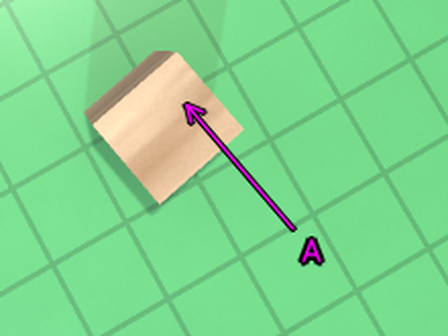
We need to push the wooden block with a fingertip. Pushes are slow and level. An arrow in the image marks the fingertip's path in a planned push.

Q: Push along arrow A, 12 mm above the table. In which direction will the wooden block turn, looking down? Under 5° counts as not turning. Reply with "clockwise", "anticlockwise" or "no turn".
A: anticlockwise
